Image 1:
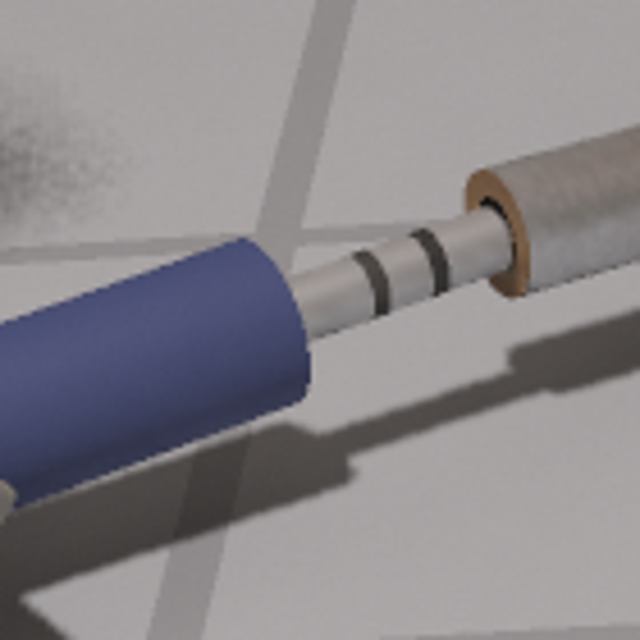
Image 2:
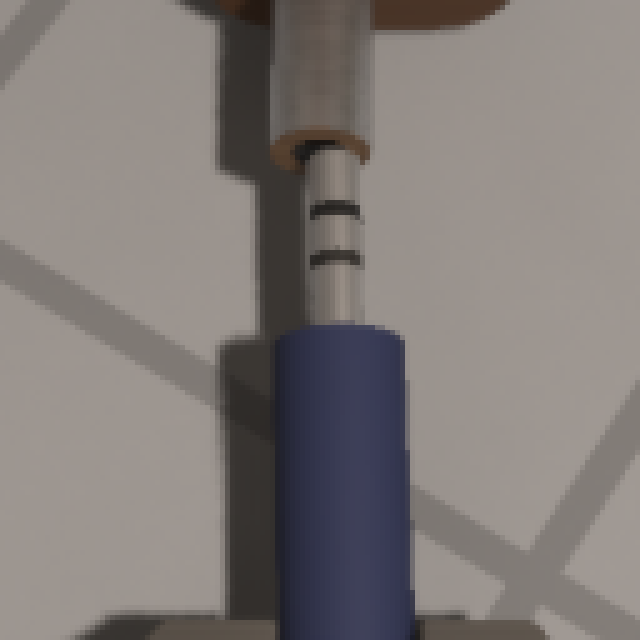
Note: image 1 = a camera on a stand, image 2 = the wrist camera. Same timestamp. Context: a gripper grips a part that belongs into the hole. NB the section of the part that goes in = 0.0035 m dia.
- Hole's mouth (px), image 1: [497, 234]
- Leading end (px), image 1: [501, 236]
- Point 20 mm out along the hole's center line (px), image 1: [149, 335]
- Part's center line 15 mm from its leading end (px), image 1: [249, 328]
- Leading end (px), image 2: [333, 153]
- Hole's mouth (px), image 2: [320, 152]
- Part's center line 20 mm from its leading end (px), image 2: [340, 432]
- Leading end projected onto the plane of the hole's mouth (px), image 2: [333, 151]
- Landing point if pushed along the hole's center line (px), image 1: [505, 235]
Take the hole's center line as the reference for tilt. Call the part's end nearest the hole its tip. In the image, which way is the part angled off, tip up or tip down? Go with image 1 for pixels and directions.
Tip up
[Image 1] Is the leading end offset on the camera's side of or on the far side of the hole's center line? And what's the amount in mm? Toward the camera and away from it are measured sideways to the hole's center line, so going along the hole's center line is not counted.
0.9 mm to the camera's side
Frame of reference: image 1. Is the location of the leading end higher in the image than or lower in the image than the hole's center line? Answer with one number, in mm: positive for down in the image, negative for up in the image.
0.2
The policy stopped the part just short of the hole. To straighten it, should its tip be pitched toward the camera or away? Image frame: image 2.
Its tip should be pitched away from the camera.
